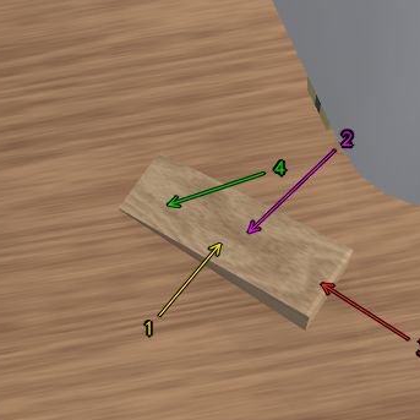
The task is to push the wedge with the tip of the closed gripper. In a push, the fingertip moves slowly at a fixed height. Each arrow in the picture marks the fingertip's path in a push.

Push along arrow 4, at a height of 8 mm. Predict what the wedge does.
It slides, and turns counterclockwise by about 25° (seen from above).
